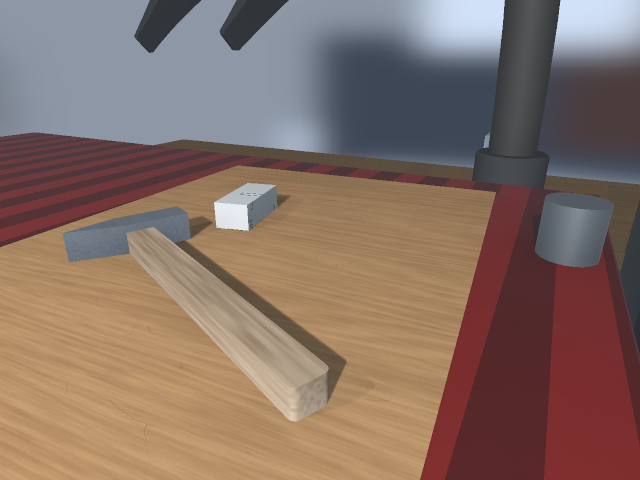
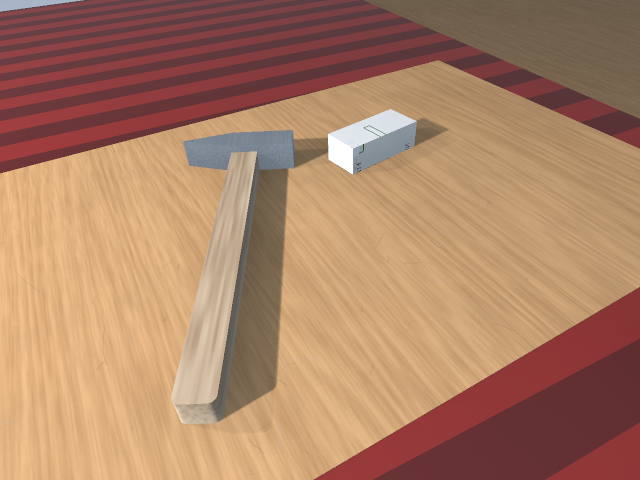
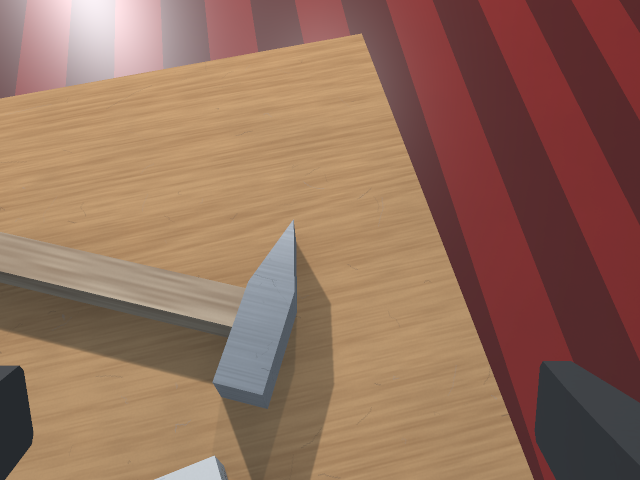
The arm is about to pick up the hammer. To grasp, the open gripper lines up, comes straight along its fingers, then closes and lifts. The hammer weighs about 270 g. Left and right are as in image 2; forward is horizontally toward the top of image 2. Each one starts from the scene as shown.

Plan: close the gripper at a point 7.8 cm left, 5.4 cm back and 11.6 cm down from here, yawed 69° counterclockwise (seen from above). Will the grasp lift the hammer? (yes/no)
no

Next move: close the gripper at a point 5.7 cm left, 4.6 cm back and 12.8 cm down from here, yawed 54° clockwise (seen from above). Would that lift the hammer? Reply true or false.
false

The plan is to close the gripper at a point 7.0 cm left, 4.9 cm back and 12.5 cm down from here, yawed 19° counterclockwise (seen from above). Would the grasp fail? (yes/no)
yes

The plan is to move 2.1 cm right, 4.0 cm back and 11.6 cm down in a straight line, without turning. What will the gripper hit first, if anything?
Nothing

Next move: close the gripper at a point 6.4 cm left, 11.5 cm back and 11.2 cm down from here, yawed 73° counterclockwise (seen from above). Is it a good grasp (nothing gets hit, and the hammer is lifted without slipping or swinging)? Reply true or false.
false

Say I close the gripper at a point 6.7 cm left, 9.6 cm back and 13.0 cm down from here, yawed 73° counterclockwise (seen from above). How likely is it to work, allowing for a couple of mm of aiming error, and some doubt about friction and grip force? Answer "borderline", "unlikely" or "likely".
likely

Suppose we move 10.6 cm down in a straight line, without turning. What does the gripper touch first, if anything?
Nothing

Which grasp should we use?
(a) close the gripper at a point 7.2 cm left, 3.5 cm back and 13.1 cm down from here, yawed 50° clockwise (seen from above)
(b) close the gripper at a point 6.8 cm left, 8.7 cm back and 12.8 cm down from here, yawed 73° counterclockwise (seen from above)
(b)

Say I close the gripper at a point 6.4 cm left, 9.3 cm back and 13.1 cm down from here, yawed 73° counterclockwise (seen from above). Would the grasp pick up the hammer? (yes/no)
yes

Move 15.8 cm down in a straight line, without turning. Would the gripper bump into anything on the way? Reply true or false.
true

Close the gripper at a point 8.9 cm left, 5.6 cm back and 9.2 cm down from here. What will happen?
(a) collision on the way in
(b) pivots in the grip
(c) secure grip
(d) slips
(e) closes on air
e

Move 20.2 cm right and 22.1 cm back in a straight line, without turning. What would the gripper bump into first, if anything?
Nothing

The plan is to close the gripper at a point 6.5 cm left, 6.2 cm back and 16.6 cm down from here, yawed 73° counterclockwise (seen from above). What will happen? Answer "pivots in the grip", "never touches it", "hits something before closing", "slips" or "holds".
hits something before closing
